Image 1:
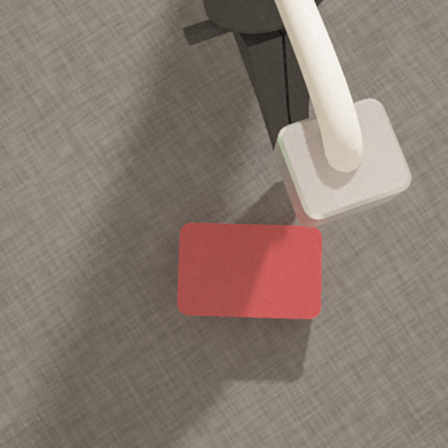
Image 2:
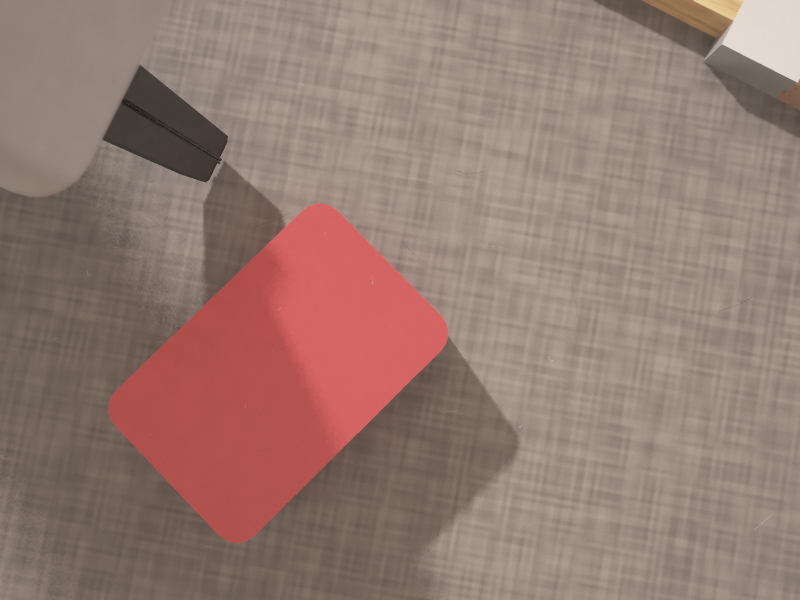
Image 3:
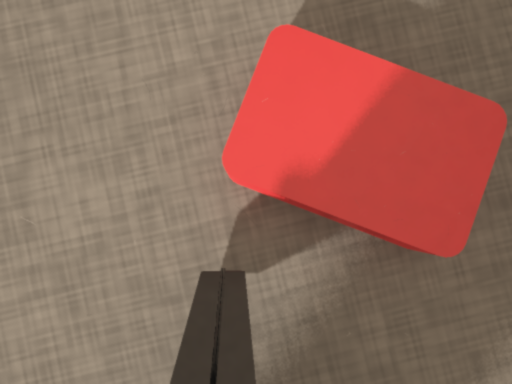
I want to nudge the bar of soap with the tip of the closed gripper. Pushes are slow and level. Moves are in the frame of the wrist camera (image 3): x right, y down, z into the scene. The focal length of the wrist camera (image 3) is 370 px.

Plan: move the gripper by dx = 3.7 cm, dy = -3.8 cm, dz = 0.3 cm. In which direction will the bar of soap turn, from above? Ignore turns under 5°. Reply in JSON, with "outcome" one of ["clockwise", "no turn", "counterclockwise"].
{"outcome": "no turn"}
